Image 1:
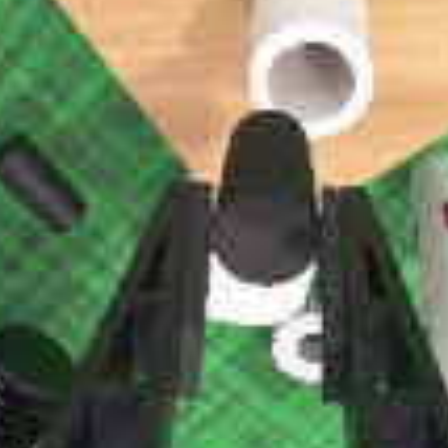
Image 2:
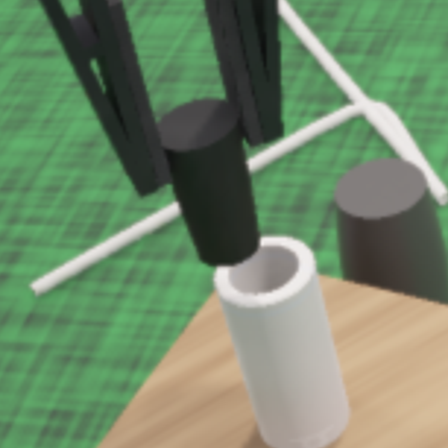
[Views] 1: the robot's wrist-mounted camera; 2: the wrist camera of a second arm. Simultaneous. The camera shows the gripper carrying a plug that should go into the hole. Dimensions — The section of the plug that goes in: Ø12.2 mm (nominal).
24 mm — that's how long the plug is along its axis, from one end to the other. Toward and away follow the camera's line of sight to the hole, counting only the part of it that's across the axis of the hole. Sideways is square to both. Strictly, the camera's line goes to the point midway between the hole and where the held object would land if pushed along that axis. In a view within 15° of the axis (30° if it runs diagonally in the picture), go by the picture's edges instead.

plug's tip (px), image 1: (269, 145)
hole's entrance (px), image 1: (310, 82)
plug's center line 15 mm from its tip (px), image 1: (267, 201)
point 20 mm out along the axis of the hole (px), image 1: (312, 149)
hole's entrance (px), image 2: (263, 269)
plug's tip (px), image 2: (229, 245)
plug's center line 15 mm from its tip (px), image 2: (209, 172)
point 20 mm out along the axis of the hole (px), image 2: (239, 176)
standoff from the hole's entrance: 11.2 mm
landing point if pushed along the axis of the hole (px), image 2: (243, 296)
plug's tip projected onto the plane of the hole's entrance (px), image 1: (270, 108)

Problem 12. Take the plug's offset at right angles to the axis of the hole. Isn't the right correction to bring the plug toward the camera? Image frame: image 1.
Yes

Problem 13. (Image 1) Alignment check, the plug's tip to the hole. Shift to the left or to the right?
right
